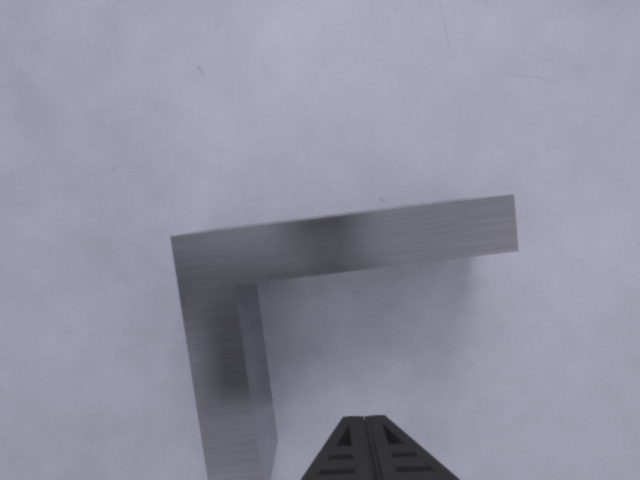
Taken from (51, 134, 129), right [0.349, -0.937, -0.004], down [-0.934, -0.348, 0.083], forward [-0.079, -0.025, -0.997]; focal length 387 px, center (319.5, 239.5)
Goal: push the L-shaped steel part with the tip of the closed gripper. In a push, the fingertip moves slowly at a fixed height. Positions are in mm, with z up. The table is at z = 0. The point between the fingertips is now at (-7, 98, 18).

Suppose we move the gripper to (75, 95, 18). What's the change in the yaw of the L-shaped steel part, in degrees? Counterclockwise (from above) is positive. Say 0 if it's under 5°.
20

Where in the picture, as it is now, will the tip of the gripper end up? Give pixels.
(479, 174)

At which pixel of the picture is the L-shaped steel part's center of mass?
(297, 296)

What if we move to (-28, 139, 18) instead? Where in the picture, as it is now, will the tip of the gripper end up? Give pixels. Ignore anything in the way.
(211, 447)

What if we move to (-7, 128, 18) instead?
(272, 397)

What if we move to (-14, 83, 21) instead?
(404, 478)

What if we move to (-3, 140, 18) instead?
(238, 371)

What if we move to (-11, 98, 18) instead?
(358, 444)
